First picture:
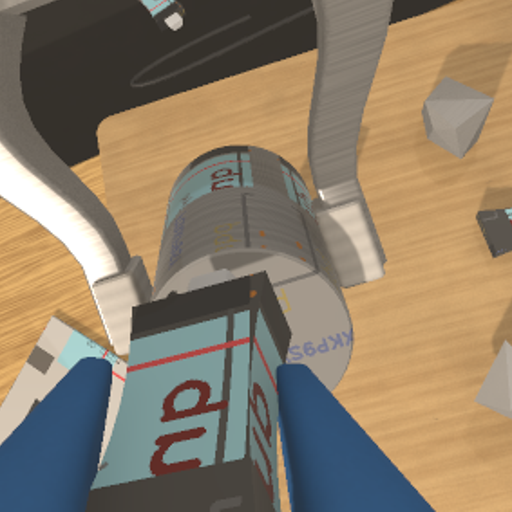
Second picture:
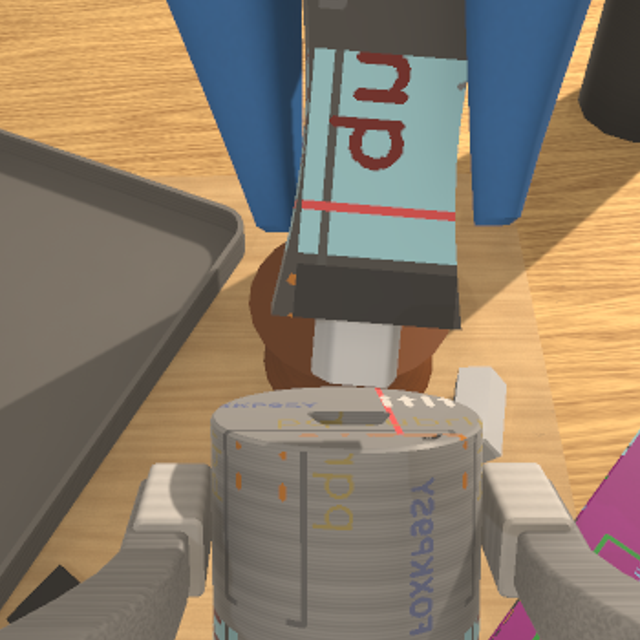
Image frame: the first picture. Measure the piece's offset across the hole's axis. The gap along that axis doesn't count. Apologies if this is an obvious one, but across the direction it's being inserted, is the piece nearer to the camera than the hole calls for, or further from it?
nearer

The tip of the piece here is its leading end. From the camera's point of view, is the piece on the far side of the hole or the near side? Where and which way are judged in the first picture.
The near side

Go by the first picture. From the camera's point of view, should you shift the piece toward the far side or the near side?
The far side

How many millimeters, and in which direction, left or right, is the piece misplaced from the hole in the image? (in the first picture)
4.0 mm, left

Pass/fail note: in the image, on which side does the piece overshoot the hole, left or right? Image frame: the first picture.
Left

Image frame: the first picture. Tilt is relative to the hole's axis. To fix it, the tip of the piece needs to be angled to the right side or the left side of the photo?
It needs to be angled to the left side.

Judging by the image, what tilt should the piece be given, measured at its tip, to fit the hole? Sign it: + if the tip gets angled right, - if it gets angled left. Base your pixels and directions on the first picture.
-5°

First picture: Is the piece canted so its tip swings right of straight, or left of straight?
Right

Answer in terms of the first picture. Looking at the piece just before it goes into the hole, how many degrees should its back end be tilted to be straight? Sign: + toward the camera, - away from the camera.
+2°

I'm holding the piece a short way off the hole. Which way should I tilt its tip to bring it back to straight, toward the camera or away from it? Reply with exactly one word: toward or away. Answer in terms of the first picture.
away

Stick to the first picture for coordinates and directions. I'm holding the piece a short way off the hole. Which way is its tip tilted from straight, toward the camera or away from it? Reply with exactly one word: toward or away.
toward
